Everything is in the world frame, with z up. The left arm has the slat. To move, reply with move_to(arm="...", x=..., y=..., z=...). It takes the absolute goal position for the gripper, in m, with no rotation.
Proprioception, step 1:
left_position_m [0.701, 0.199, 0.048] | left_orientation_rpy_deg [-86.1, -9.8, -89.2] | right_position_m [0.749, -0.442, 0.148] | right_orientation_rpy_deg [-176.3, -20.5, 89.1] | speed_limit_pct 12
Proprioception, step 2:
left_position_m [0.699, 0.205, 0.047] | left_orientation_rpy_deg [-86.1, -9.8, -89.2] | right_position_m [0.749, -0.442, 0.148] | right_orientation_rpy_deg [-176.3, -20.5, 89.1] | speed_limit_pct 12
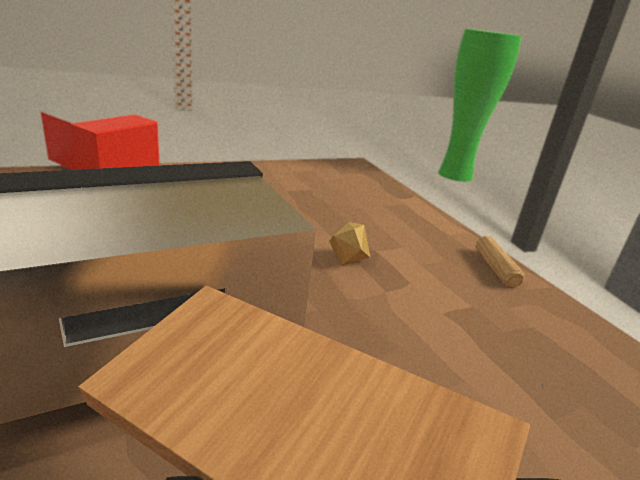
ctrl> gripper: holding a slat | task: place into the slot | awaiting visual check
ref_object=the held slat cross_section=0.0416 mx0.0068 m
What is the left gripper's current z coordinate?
0.047
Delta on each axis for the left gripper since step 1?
[-0.002, 0.006, -0.001]
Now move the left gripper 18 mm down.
move_to(arm="left", x=0.699, y=0.205, z=0.029)
